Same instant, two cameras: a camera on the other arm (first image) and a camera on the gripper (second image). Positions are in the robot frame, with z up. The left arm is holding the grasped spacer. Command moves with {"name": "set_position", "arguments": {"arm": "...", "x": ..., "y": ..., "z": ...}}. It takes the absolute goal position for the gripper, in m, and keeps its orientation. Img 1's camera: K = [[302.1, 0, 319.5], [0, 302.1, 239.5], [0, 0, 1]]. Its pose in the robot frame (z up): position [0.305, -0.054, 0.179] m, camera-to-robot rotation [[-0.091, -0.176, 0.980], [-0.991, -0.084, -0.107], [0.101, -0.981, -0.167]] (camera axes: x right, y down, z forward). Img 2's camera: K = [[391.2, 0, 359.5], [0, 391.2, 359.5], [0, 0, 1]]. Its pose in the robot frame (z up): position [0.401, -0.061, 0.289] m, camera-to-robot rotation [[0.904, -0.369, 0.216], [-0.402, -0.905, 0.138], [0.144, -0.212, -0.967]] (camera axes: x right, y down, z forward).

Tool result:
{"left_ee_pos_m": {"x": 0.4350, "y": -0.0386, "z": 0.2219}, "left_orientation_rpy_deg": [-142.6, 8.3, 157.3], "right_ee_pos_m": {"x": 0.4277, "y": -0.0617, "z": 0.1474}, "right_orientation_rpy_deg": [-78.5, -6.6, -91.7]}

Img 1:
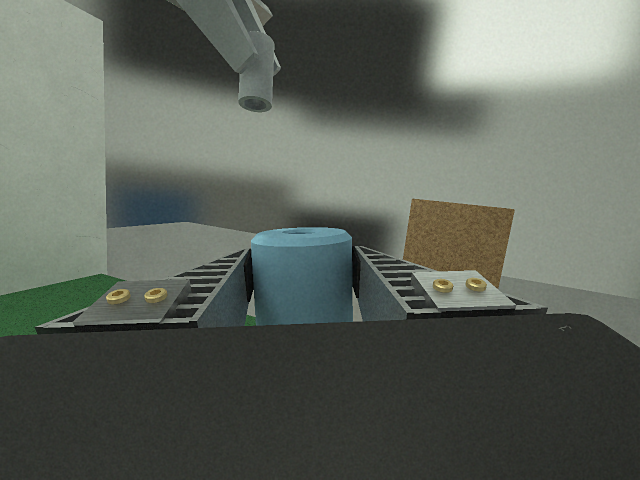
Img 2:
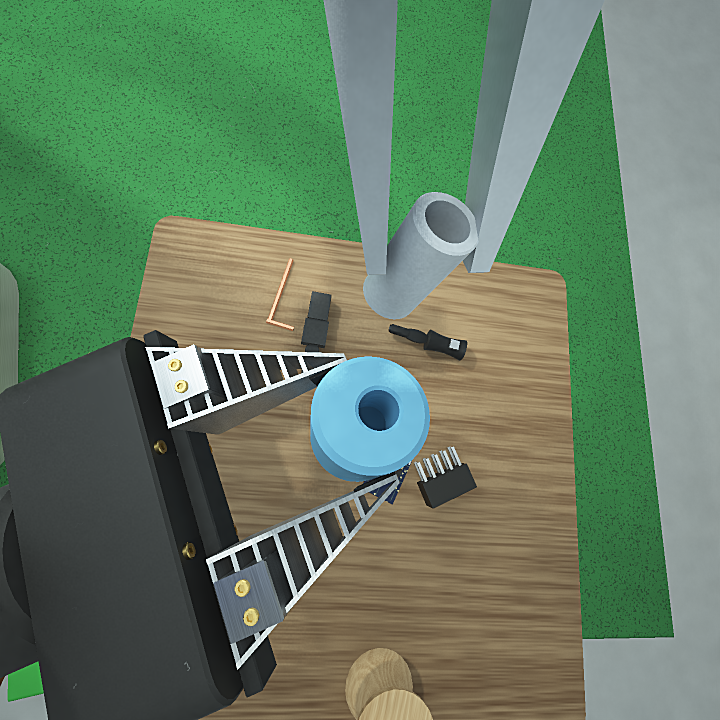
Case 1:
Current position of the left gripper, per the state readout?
{"x": 0.4350, "y": -0.0386, "z": 0.2219}

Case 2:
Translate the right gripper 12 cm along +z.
{"name": "set_position", "arguments": {"arm": "right", "x": 0.4277, "y": -0.0617, "z": 0.2674}}
